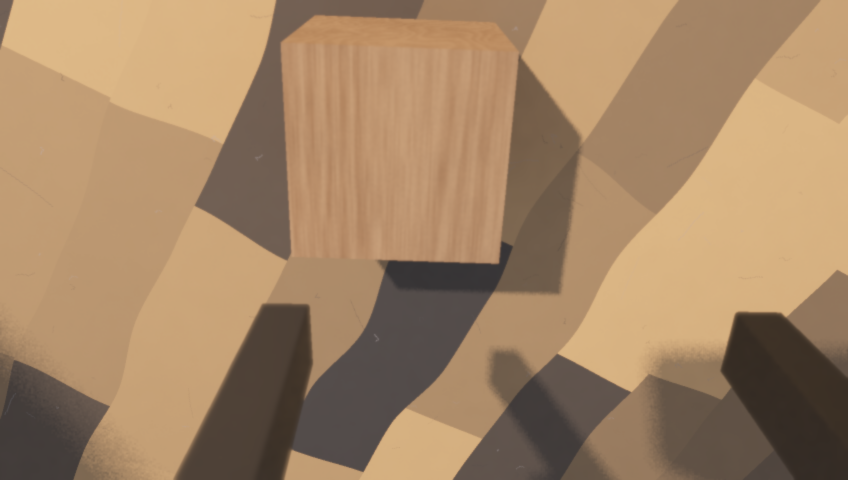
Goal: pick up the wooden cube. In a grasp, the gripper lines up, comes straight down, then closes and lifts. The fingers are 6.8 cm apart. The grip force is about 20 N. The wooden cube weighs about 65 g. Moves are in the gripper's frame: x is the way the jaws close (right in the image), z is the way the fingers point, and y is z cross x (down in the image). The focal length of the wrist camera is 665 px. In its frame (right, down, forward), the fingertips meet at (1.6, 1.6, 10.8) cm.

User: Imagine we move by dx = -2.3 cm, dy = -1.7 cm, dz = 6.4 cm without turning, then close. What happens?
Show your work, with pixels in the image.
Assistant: Open fingertips: (251, 126) and (535, 132)
Their height above the table: 3.0 cm
Way in: clear.
The fingers overlap it by 1.8 cm from their tips.
Width at the pads: 4.7 cm
Once gripped, the pads press on it head-on.
Weight: about 65 g
Center of mass: (400, 131), 0.2 cm horizontally from the middle of where it's gripped
The pads can hold that.
Answer: It's held firmly, and lifts cleanly.
